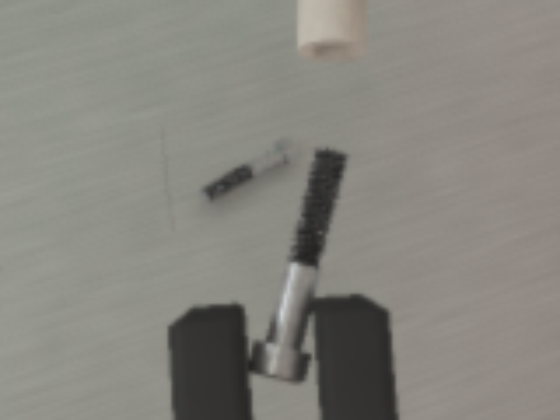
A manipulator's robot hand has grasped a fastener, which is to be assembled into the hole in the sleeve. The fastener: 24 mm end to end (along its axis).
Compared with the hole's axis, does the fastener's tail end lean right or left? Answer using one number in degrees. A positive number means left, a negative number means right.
14
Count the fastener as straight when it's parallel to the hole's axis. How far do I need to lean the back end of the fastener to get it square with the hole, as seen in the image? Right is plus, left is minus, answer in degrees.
14°
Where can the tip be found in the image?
(332, 151)
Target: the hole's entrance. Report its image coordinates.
(332, 51)
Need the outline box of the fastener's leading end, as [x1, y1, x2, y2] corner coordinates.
[313, 145, 350, 156]
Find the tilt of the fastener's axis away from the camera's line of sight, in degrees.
82°
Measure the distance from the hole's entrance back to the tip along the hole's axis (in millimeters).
11 mm
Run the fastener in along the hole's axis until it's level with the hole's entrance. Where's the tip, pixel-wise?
(332, 51)
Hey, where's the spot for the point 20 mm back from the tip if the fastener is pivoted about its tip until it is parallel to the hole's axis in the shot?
(332, 341)
